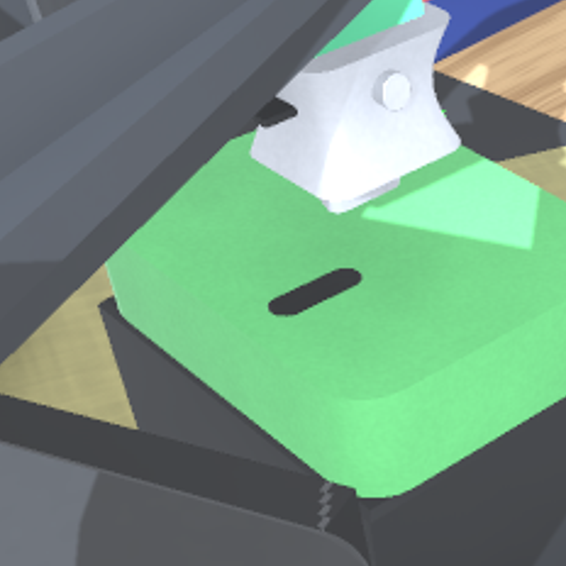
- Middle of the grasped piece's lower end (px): (363, 195)
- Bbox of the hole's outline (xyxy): [268, 268, 362, 316]
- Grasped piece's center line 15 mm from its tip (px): (344, 73)
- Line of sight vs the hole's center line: 58 deg
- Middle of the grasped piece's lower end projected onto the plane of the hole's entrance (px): (371, 270)

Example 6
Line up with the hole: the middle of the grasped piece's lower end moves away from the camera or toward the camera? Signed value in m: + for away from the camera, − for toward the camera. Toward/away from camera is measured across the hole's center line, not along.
-0.0039

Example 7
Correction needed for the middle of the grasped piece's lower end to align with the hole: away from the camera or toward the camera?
Toward
